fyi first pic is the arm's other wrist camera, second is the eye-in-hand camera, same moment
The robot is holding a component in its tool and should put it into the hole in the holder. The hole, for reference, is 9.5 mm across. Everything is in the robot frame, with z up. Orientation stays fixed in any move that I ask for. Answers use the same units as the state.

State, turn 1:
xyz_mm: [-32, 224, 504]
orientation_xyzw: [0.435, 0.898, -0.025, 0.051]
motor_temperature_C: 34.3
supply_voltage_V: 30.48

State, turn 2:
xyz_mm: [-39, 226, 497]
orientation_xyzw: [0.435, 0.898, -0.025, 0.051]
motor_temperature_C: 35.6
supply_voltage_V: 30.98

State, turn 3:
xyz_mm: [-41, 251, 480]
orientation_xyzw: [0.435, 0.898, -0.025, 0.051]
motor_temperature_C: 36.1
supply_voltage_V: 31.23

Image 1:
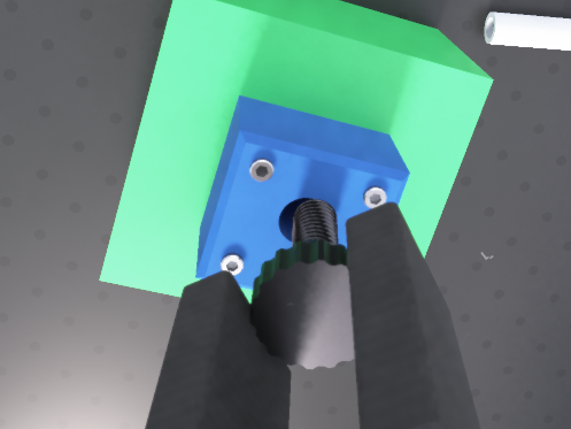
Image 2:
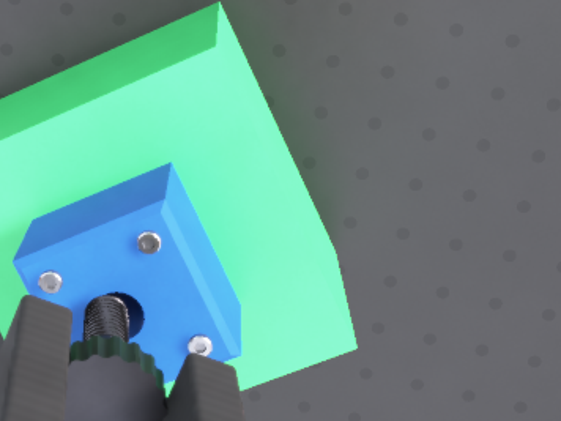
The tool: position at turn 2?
[-39, 226, 497]
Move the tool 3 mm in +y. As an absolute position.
[-41, 254, 480]
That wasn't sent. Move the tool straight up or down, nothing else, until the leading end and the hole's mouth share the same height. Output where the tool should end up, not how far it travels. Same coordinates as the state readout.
[-41, 251, 479]
